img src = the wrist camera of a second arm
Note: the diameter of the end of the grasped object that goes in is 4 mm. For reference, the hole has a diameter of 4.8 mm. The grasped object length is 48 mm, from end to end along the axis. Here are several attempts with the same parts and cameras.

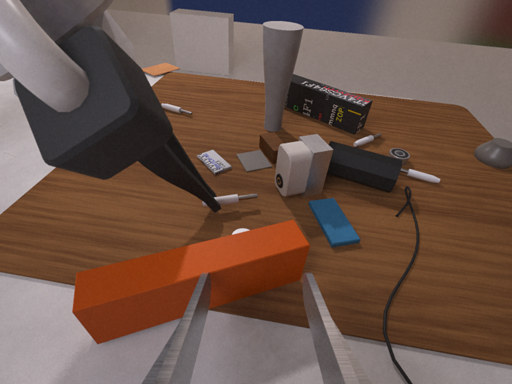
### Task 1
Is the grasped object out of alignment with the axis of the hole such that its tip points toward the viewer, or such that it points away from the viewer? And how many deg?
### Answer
3 degrees toward

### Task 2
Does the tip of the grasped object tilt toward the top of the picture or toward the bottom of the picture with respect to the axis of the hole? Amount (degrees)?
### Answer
3 degrees down

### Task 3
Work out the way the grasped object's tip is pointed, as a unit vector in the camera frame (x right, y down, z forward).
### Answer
[0.96, -0.14, 0.24]

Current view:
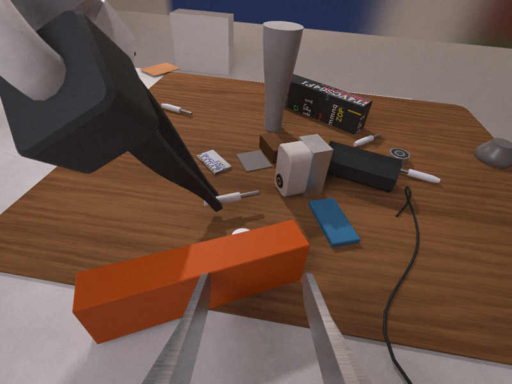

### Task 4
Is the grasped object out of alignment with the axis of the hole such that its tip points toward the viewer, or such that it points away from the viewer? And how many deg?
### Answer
0 degrees

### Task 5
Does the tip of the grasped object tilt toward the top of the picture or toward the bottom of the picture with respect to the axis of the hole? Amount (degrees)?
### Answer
0 degrees

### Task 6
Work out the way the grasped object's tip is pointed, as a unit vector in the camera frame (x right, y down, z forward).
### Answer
[0.94, -0.19, 0.30]

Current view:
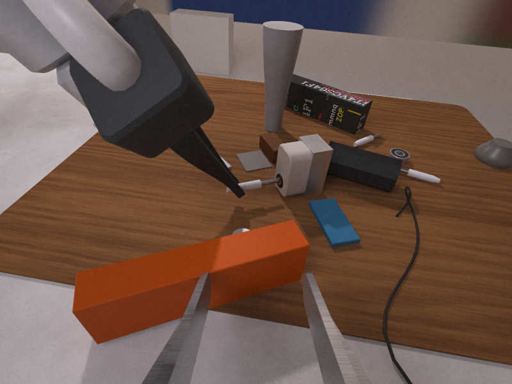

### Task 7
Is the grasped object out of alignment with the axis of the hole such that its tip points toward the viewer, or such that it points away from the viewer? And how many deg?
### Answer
0 degrees

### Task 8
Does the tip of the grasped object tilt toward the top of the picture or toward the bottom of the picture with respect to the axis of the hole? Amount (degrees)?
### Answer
0 degrees

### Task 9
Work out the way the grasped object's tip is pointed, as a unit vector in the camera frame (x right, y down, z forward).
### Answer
[0.94, -0.19, 0.30]

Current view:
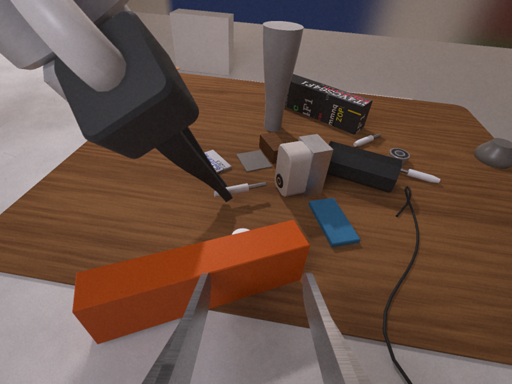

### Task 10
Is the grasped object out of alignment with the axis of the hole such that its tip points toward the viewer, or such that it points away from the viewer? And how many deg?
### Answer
0 degrees

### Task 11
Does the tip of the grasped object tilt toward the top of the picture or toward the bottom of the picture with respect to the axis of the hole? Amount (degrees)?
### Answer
0 degrees

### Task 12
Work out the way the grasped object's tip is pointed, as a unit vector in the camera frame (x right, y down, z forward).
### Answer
[0.93, -0.19, 0.30]
